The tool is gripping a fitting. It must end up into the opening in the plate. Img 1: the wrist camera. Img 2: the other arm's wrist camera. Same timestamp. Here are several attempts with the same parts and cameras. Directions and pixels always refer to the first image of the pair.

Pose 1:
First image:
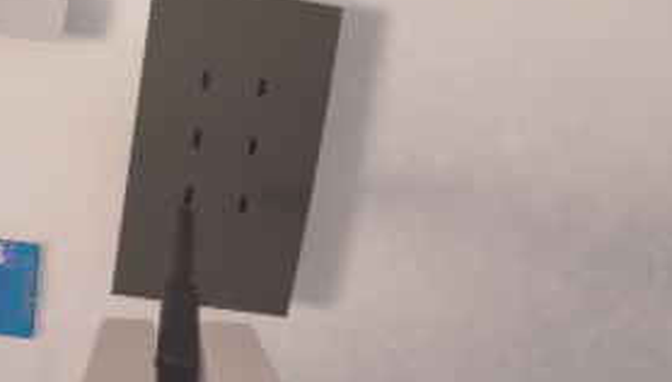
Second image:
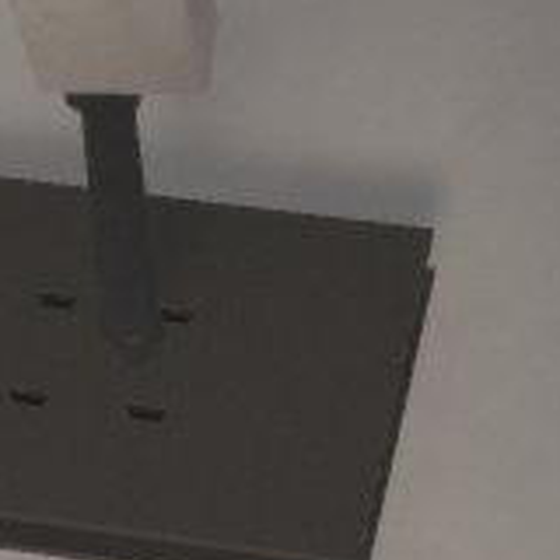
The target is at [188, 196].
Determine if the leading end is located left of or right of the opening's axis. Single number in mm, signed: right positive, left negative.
-1.5

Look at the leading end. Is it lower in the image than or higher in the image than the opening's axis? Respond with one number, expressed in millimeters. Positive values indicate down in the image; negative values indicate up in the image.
0.5

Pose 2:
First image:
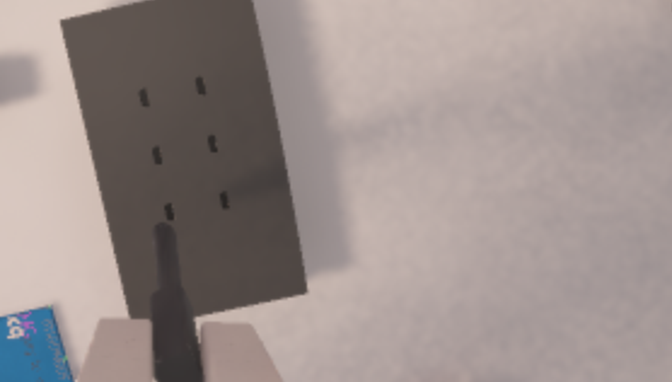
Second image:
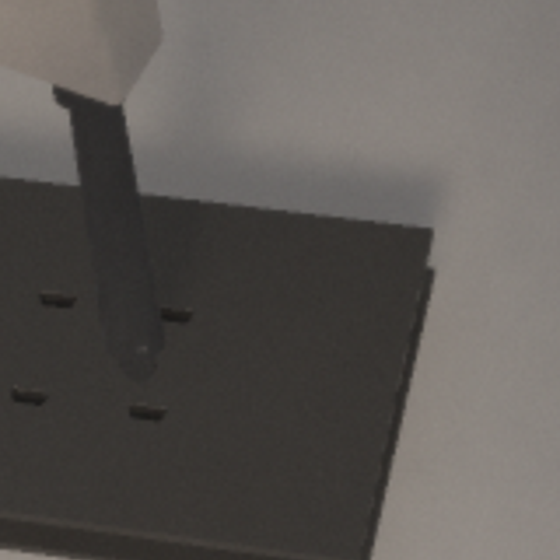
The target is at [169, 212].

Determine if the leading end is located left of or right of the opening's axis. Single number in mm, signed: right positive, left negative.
-1.7

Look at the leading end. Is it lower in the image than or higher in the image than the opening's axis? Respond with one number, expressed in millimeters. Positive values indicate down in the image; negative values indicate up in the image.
1.5

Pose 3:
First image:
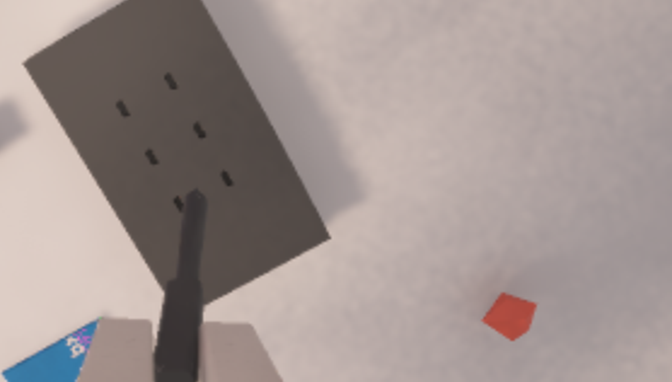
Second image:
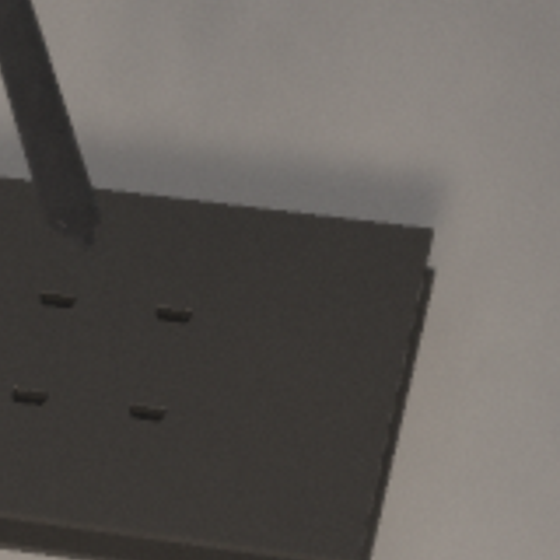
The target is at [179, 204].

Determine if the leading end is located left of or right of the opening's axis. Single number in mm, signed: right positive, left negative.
4.7

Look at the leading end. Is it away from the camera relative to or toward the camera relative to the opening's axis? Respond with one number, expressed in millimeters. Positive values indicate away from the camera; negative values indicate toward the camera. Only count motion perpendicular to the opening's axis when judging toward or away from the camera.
-8.2

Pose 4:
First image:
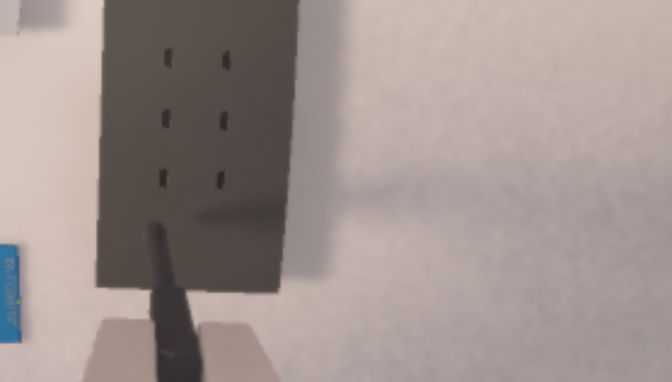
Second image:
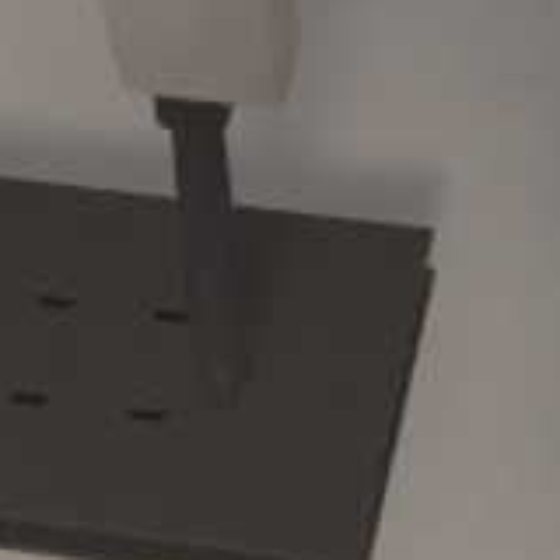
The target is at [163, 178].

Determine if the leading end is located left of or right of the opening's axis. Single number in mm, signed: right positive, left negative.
-2.4

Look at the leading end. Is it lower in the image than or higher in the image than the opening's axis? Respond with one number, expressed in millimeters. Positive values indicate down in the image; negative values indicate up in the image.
10.5
